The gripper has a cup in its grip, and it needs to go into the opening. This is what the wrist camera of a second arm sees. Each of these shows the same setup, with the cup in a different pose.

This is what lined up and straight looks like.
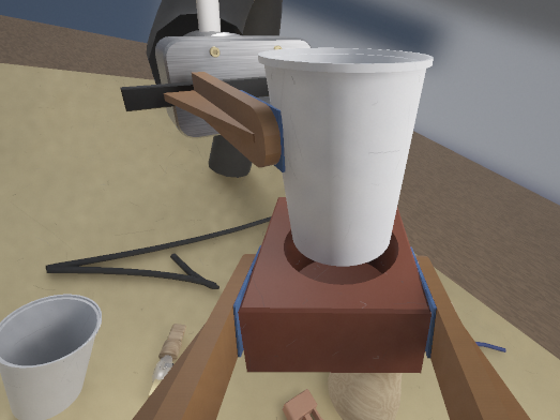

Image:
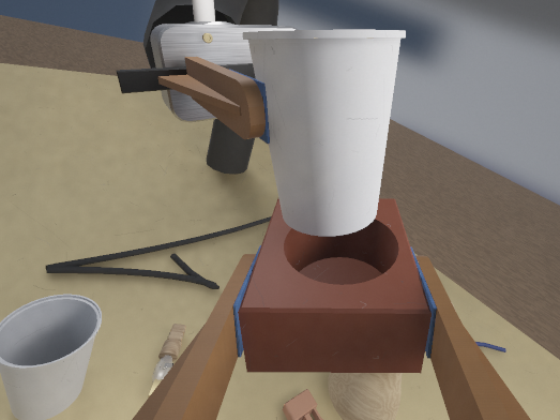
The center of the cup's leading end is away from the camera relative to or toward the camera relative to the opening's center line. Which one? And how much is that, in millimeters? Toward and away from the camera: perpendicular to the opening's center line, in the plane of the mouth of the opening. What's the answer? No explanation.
away, 7.3 mm
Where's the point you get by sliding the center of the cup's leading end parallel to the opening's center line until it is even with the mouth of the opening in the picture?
(329, 231)

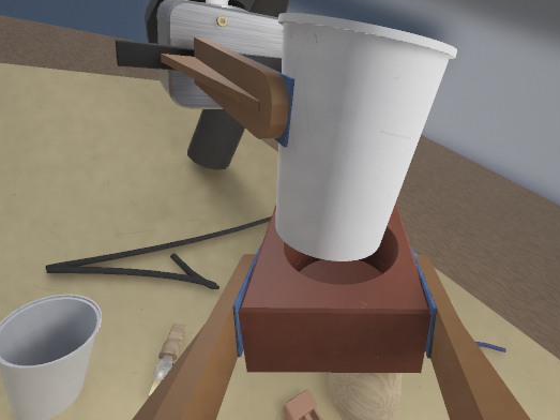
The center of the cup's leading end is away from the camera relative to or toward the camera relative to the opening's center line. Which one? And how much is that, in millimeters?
toward, 7.6 mm
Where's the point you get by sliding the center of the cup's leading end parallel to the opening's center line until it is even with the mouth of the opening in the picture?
(328, 254)

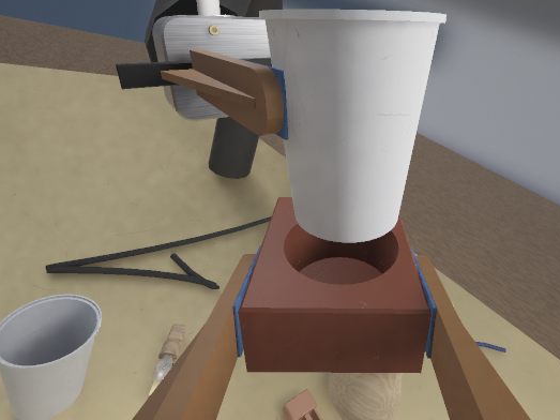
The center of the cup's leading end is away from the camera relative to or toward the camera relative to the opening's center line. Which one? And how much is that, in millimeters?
toward, 2.0 mm
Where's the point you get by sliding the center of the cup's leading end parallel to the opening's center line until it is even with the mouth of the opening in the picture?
(345, 245)

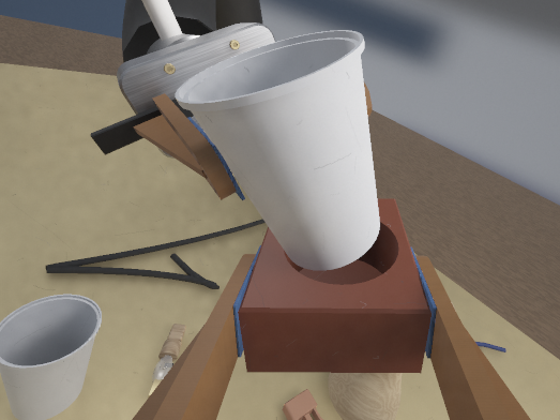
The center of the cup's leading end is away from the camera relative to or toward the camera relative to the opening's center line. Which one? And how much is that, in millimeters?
toward, 0.7 mm
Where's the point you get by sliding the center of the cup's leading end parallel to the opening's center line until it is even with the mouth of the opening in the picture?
(331, 243)

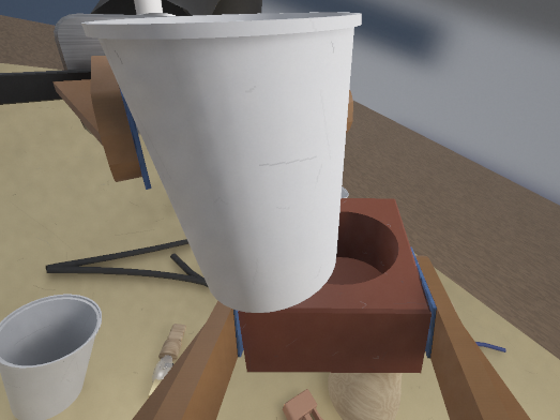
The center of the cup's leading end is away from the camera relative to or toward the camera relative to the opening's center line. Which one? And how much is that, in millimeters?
toward, 25.0 mm
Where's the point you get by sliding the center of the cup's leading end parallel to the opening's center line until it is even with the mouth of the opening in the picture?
(276, 293)

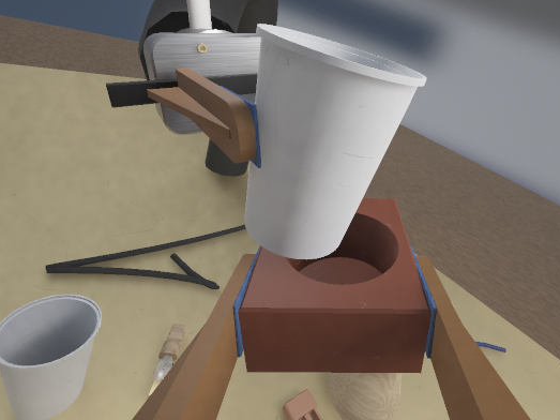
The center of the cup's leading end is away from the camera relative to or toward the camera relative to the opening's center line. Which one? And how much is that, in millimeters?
away, 1.4 mm
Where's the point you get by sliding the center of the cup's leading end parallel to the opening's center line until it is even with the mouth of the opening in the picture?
(295, 241)

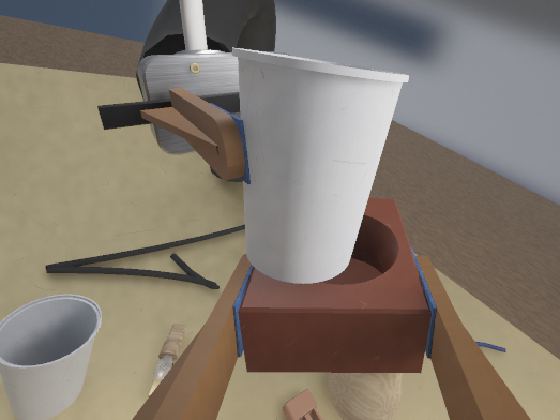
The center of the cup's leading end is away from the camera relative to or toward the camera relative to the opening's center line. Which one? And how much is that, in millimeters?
toward, 7.6 mm
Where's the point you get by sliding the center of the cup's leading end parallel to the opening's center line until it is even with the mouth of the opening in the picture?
(299, 255)
